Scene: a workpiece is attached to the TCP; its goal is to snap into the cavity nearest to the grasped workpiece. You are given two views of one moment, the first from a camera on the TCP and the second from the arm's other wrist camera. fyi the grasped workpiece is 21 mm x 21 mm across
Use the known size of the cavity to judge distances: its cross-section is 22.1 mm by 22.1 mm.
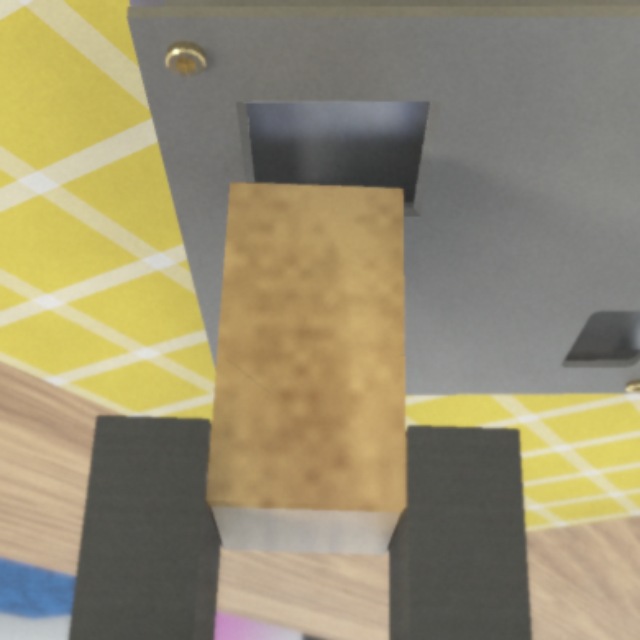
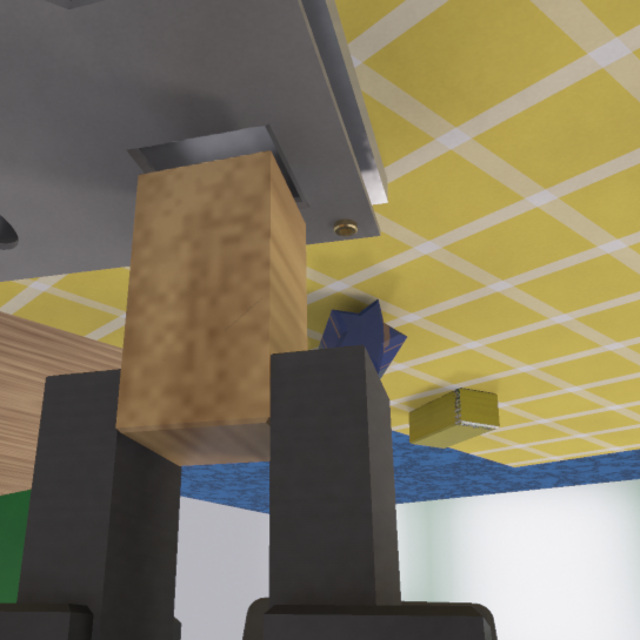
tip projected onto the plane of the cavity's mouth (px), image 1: [315, 185]
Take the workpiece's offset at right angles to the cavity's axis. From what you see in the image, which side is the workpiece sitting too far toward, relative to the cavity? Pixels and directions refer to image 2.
The right
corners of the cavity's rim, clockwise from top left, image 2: [135, 152], [264, 129], [302, 205], [188, 221]
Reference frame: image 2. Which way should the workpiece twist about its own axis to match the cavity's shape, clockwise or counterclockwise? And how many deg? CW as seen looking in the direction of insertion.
counterclockwise, 1°
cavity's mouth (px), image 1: [337, 164]
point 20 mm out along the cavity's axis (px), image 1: [339, 300]
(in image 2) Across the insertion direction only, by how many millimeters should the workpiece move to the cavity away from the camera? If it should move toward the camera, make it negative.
+5 mm
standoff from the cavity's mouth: 0.7 cm
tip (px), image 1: [315, 229]
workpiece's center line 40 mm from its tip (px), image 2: [218, 441]
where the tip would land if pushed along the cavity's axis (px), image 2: [228, 161]
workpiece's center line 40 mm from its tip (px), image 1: [305, 526]
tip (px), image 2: [226, 198]
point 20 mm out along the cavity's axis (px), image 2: [214, 285]
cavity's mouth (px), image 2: [222, 180]
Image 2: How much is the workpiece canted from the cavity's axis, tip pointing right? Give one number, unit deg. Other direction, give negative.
-2
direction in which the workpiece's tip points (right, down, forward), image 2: [0.02, -0.92, 0.38]
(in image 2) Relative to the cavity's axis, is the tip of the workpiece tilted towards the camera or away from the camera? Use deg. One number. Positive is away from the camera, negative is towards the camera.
1
